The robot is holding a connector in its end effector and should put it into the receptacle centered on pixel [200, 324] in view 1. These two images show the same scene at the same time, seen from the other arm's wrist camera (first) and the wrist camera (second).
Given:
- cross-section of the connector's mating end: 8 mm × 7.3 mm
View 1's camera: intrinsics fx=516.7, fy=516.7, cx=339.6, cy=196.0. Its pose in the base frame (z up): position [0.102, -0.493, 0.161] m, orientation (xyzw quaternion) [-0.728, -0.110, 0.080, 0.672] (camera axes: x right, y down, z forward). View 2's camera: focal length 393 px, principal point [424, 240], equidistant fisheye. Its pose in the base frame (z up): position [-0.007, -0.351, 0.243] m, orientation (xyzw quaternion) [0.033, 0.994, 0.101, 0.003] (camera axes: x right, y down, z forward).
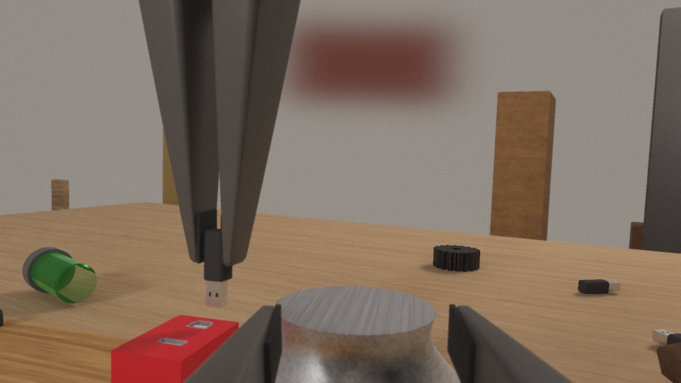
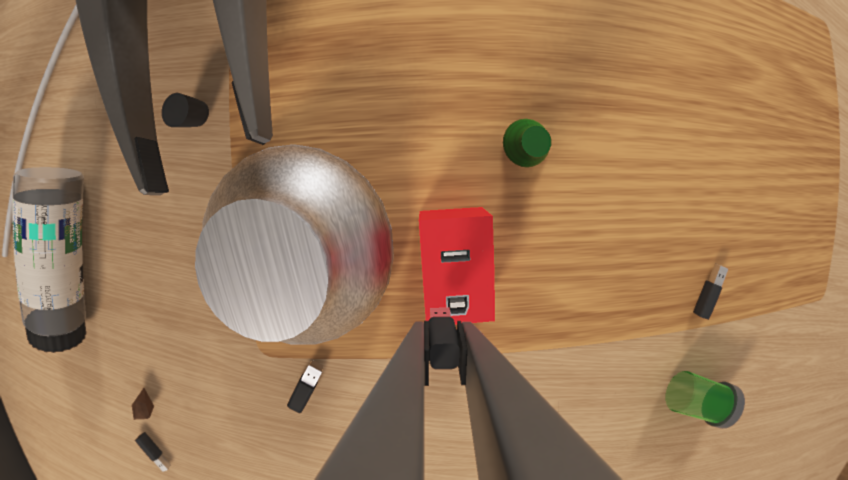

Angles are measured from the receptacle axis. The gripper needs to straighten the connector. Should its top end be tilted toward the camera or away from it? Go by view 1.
toward

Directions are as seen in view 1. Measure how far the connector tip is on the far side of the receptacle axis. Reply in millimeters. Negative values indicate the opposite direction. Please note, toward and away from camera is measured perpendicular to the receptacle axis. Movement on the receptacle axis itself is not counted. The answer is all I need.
-4.1

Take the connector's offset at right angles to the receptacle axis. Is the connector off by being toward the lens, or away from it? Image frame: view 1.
Toward the lens, 4.1 mm.

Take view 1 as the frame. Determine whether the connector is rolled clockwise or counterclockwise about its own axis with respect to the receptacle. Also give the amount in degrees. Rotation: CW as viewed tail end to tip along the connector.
4° clockwise

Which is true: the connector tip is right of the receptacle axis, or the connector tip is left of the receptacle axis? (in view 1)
Right
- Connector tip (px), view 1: [217, 305]
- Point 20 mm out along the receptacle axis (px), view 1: [201, 281]
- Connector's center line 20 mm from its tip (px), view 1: [218, 261]
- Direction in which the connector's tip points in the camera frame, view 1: [-0.03, 1.00, 0.05]
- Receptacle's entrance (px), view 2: [457, 305]
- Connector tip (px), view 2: [439, 315]
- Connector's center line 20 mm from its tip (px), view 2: [442, 337]
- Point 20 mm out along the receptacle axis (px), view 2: [461, 323]
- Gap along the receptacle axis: 9.8 mm
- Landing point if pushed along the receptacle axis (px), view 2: [438, 306]
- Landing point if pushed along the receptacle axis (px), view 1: [217, 326]
